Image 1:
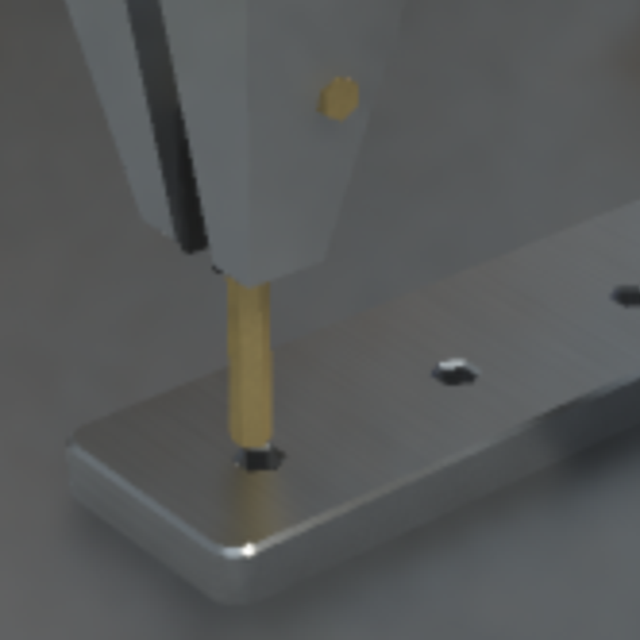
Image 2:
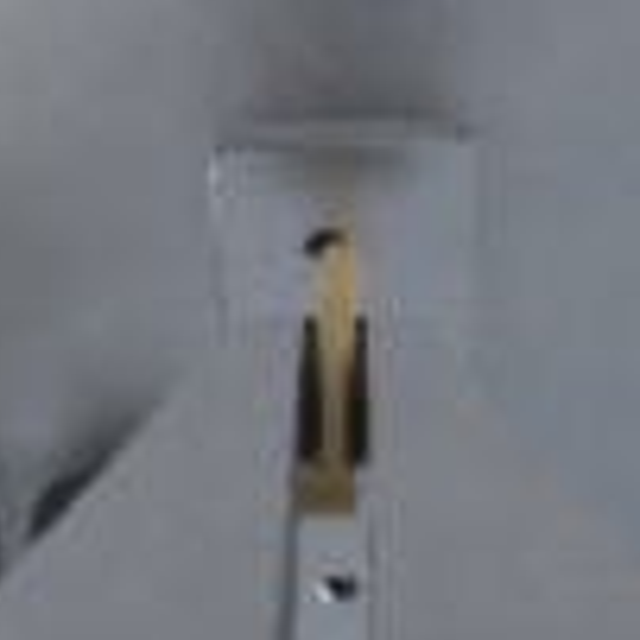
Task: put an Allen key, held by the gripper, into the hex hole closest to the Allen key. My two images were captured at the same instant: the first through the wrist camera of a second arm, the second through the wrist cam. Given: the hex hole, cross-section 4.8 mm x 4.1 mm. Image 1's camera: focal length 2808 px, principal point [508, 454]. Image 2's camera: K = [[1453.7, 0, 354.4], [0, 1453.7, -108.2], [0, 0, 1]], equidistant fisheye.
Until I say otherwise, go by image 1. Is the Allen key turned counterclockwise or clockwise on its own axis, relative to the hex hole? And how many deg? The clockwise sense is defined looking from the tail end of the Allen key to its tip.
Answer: Hard to tell from this view: somewhere between 32° clockwise and 9° counterclockwise. A closer look or another angle would help.

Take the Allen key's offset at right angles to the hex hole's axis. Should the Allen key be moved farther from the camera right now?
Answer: No

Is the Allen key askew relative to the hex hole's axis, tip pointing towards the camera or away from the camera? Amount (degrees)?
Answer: 0°

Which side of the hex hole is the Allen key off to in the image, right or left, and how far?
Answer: Left, 0.8 mm

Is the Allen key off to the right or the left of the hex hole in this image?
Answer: The left
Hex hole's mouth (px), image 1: [259, 457]
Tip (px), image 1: [251, 439]
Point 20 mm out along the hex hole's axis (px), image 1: [252, 290]
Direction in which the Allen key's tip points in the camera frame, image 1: [-0.03, 0.85, 0.53]
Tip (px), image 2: [339, 255]
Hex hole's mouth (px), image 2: [325, 248]
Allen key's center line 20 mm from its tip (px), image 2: [336, 347]
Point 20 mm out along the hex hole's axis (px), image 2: [321, 336]
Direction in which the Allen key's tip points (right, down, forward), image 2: [0.01, -0.26, 0.96]
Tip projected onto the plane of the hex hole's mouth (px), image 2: [339, 250]
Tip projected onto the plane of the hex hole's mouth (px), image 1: [251, 450]

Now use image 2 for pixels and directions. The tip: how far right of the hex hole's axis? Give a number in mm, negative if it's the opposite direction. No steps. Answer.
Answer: +1.7

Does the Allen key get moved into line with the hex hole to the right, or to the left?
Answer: left
